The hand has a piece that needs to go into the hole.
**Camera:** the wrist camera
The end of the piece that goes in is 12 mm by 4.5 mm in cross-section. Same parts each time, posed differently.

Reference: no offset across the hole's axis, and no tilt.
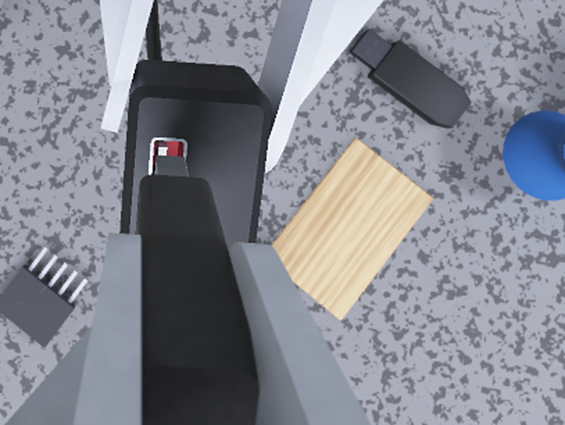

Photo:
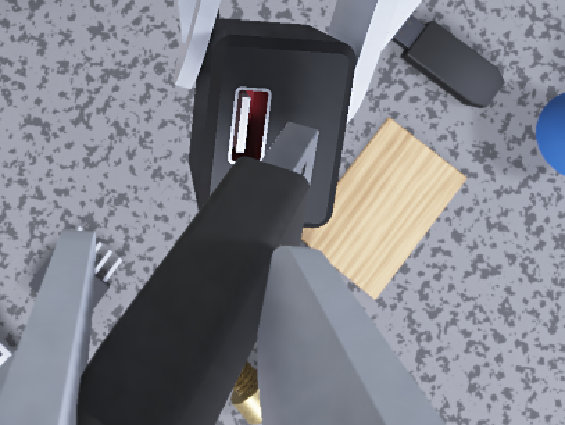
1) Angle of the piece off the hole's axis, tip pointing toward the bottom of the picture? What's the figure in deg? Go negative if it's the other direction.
-16
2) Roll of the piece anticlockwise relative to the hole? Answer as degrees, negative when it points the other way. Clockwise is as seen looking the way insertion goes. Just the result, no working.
0
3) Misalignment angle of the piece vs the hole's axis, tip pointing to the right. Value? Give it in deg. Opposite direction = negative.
30
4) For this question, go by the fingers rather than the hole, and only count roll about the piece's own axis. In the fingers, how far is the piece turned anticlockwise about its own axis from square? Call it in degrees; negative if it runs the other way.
5

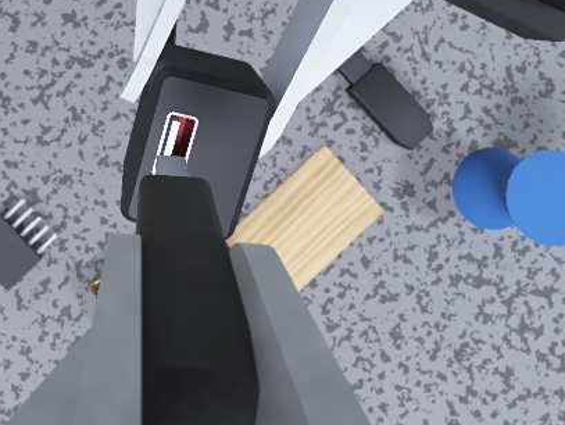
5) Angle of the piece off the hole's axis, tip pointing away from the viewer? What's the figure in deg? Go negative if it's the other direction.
2
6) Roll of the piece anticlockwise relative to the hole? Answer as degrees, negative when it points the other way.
10
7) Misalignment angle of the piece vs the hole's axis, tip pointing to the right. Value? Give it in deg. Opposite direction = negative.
0
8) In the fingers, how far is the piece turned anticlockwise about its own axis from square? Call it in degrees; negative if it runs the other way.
0

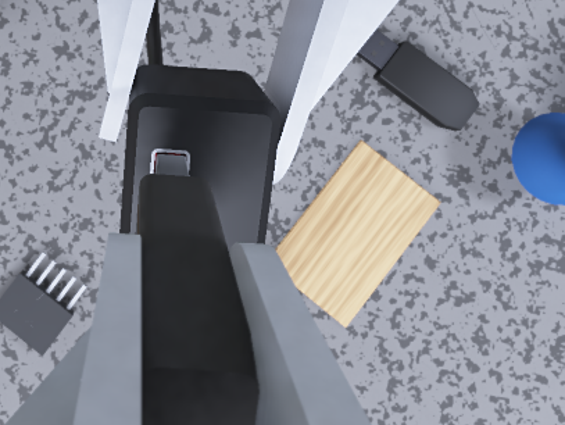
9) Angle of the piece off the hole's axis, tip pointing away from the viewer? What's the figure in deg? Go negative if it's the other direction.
0
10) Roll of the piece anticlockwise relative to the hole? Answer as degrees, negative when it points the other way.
0
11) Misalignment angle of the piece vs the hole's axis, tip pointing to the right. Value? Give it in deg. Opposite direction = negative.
0
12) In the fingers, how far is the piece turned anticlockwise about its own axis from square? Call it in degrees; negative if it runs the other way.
0
